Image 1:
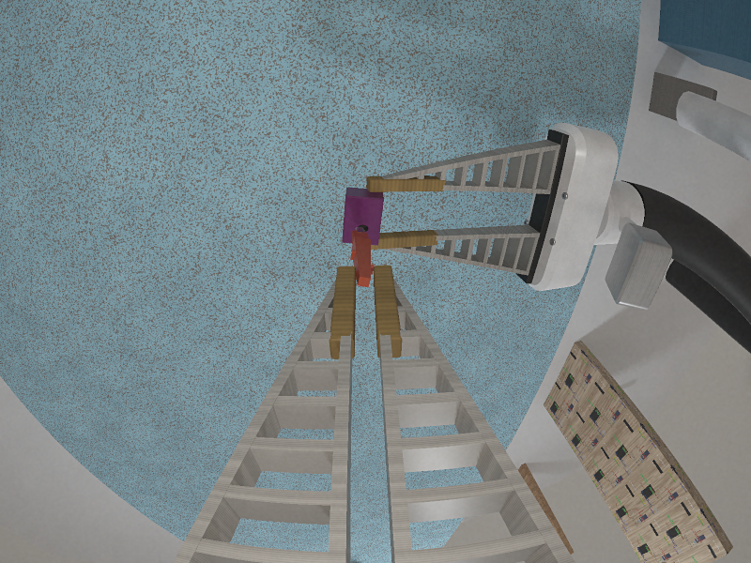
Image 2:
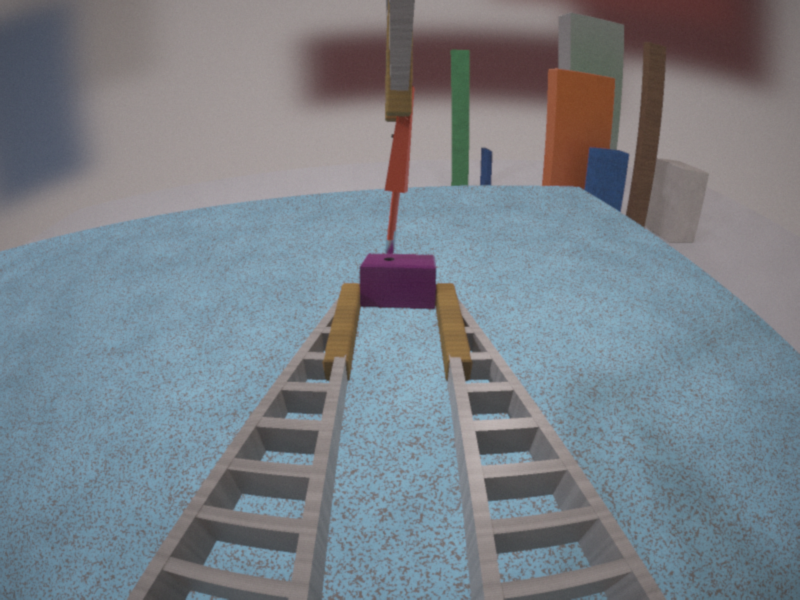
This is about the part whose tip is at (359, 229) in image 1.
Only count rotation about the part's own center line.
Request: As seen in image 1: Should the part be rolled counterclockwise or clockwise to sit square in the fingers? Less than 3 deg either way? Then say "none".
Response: Counterclockwise
